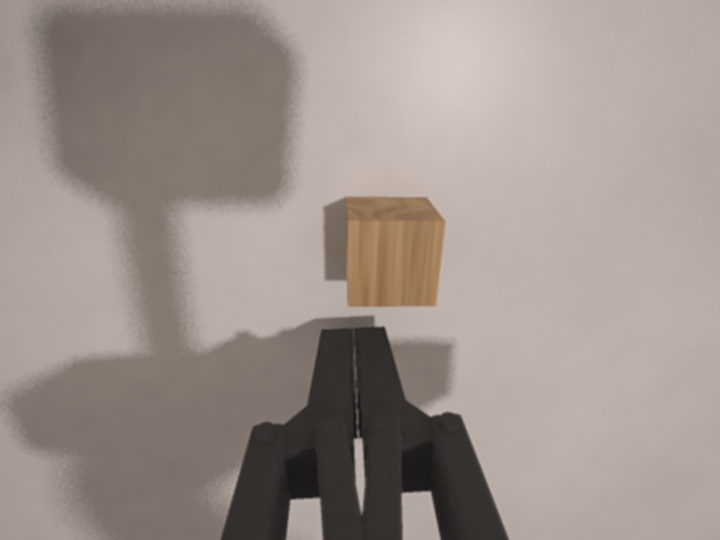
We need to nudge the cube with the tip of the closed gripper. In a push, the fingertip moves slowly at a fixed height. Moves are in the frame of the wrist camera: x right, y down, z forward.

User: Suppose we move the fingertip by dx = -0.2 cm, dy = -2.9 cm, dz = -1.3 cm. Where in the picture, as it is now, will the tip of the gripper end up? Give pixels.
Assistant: [347, 264]

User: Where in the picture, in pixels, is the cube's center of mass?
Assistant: [389, 248]

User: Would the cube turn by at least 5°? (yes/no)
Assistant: yes
